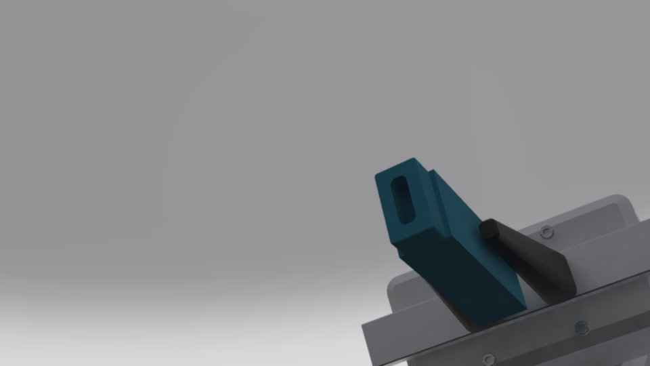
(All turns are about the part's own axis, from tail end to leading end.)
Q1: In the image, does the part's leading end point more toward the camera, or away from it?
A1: toward
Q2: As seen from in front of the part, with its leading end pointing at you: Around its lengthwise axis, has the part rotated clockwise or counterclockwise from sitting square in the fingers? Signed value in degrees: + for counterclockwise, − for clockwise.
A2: 0
